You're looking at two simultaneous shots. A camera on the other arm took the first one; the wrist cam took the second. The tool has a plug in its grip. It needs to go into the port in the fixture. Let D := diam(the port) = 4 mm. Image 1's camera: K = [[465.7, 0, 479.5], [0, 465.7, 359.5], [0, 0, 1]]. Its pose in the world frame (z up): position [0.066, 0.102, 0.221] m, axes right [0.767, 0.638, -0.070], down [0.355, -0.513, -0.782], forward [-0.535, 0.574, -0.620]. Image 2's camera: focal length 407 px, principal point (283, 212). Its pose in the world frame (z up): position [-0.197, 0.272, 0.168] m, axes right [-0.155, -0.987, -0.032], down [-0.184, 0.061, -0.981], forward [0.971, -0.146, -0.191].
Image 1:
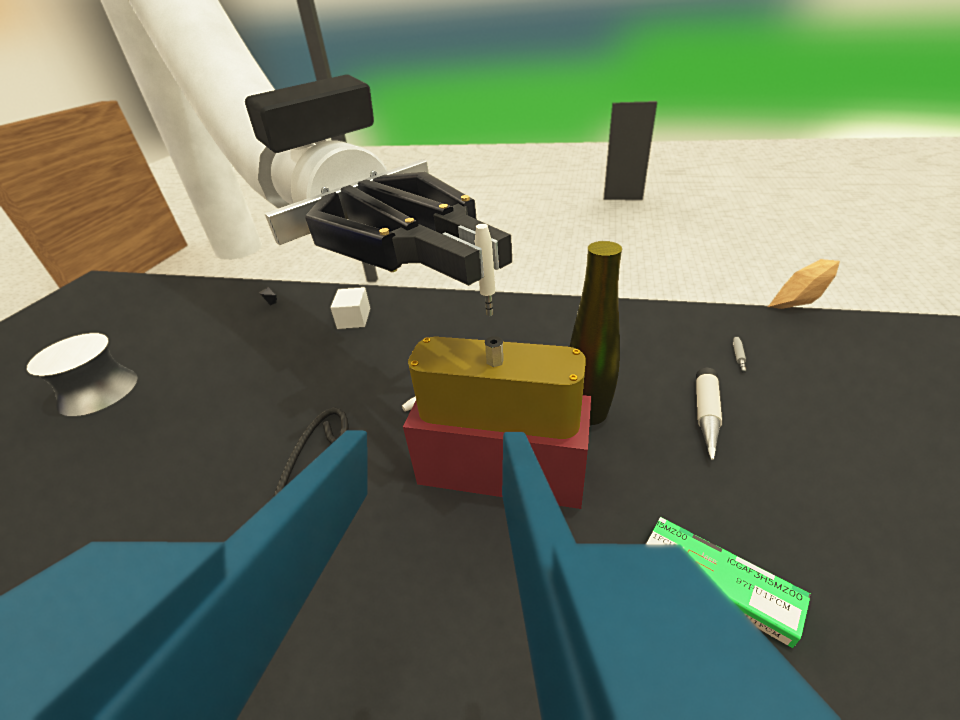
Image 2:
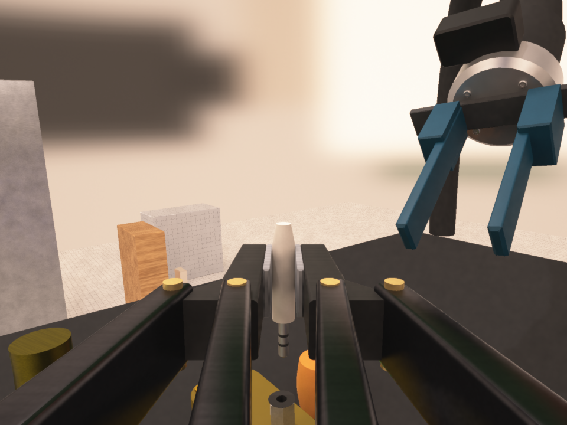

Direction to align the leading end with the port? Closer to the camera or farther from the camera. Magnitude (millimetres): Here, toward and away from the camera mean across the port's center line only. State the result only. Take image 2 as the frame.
farther, 0.4 mm

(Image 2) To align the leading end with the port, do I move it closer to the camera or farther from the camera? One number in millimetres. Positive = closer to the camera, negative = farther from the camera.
-0.4

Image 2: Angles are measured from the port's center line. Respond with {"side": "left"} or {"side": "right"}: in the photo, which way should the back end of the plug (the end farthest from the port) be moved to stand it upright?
{"side": "left"}

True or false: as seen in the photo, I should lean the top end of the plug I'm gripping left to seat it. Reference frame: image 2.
True

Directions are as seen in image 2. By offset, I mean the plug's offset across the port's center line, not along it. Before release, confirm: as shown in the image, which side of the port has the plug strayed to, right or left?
Right

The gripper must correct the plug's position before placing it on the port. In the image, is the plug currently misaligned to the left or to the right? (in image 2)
To the right
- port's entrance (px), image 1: (493, 341)
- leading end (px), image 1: (489, 314)
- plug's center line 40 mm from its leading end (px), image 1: (483, 242)
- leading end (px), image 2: (283, 355)
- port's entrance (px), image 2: (281, 398)
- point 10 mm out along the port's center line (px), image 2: (280, 374)
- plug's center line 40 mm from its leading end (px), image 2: (283, 247)
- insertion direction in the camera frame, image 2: [0.03, 0.98, 0.19]
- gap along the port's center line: 17.6 mm
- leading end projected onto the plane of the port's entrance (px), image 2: (285, 399)
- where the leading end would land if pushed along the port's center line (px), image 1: (491, 342)

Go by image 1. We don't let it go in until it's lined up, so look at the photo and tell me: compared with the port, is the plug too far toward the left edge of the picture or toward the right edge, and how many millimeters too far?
Toward the left edge, 1.2 mm

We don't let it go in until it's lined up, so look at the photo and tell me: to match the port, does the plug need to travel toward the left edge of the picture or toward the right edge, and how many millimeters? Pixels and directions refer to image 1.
Toward the right edge, 1.2 mm
